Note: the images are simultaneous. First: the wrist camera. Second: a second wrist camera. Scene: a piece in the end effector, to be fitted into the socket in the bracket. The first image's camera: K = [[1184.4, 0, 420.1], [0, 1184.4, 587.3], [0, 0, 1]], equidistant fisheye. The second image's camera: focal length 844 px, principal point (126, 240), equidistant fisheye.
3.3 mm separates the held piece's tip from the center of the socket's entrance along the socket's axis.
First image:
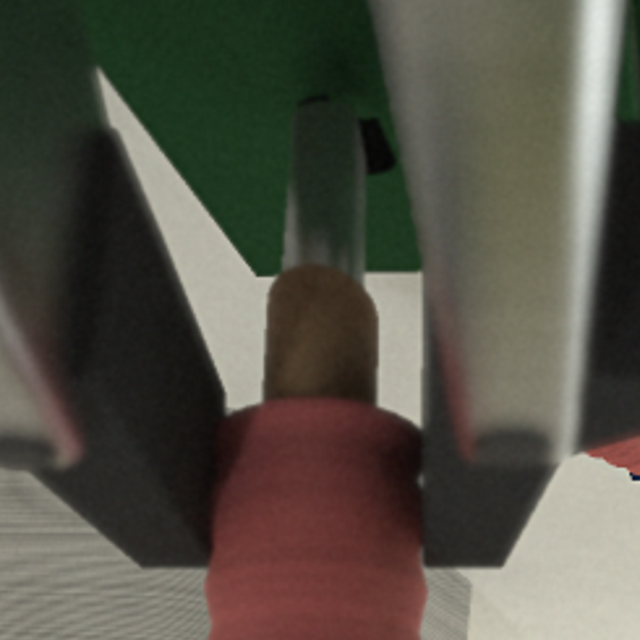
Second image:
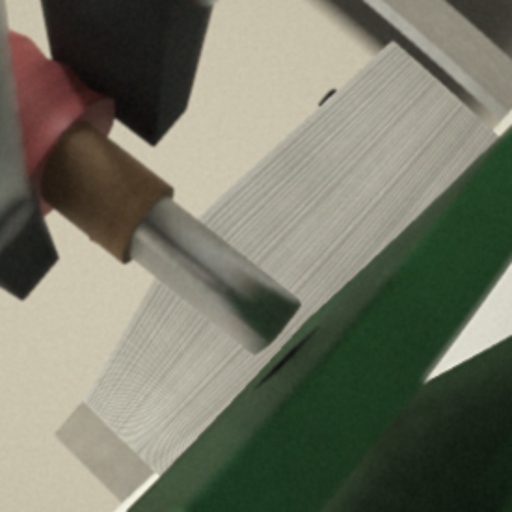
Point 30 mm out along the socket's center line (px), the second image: (116, 198)
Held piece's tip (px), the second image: (277, 330)
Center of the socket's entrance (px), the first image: (347, 136)
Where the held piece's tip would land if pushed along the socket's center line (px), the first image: (334, 113)
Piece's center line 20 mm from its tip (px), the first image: (324, 312)
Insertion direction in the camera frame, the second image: [0.71, 0.68, -0.18]

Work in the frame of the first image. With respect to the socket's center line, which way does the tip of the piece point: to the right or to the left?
Left
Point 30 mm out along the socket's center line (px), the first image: (311, 396)

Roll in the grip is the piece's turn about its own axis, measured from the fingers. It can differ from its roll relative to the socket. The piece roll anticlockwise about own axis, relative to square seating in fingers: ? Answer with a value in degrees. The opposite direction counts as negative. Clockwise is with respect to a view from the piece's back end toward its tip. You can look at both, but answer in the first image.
3

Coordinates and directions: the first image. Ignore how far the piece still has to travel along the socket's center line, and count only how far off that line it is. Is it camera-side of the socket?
Yes.

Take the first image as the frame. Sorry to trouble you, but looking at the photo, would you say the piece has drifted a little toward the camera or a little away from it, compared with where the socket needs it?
toward
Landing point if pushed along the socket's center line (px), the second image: (297, 349)

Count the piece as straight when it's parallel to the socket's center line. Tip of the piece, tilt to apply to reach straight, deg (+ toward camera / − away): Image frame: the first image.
2°

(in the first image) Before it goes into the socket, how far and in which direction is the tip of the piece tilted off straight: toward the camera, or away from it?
2° away from the camera
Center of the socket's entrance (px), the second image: (285, 359)
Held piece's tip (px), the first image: (330, 139)
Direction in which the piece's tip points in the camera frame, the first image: [0.00, -0.97, 0.23]

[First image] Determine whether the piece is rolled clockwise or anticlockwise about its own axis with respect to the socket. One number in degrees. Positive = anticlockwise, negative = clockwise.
-9

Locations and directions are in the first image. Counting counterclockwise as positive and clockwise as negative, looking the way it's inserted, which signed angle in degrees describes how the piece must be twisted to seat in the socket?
9°

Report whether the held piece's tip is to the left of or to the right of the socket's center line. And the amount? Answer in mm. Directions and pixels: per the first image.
Left, 1.7 mm
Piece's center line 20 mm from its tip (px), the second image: (149, 229)
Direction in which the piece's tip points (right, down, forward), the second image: [0.77, 0.62, -0.14]

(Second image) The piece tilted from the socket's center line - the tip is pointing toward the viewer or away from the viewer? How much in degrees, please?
Away, 2°

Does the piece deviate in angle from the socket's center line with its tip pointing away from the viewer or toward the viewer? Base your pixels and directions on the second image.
Away

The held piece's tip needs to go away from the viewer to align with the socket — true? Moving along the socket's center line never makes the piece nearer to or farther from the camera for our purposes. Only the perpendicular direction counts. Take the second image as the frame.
Yes

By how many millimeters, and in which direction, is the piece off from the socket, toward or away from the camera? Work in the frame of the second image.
4.0 mm toward the camera

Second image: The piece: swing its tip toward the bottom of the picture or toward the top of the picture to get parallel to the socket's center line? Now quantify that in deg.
Down, 5°

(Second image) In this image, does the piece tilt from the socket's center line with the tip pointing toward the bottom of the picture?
No
